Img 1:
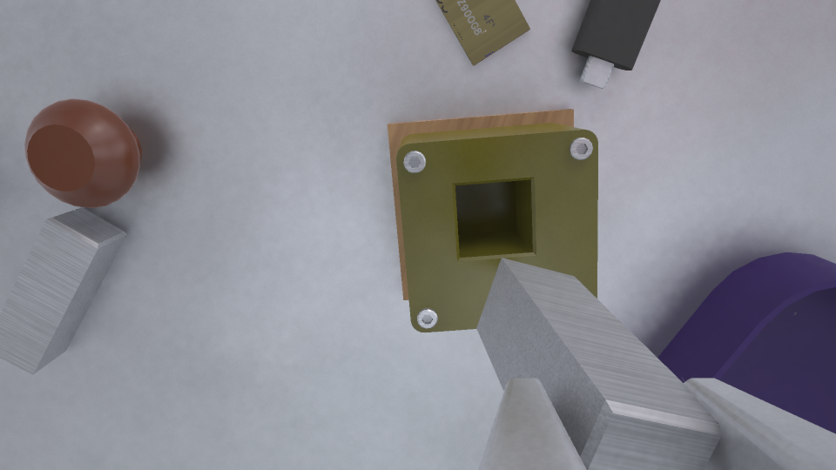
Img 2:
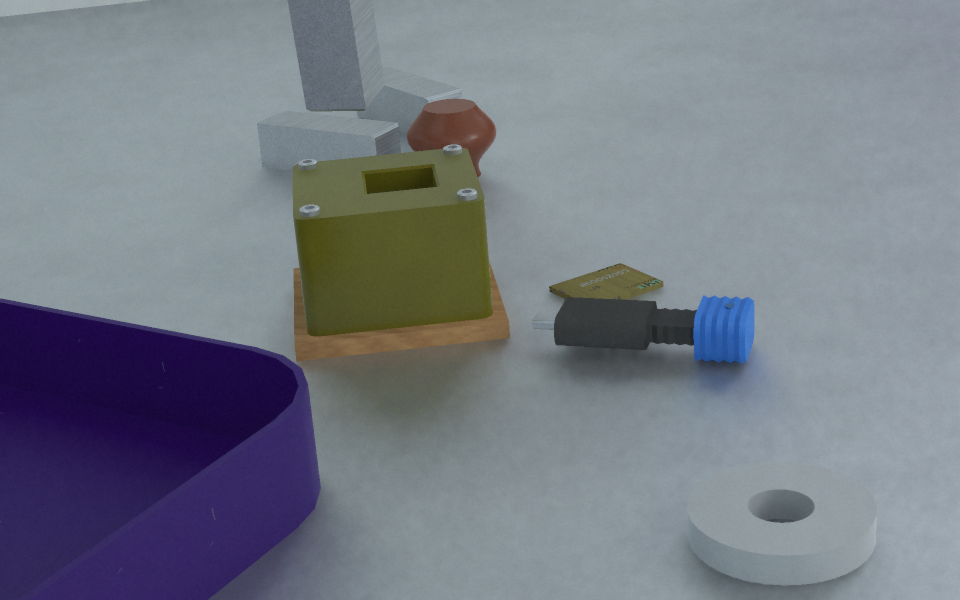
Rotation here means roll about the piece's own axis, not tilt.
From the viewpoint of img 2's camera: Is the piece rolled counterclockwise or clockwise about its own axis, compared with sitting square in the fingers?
Clockwise
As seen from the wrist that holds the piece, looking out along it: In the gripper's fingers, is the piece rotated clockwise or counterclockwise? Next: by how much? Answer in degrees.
Clockwise, 17°
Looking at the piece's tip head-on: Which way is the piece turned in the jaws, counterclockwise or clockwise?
Counterclockwise
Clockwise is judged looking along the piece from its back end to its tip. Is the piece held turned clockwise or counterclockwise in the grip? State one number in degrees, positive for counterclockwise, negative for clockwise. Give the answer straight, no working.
-17
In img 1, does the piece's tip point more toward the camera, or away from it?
Away
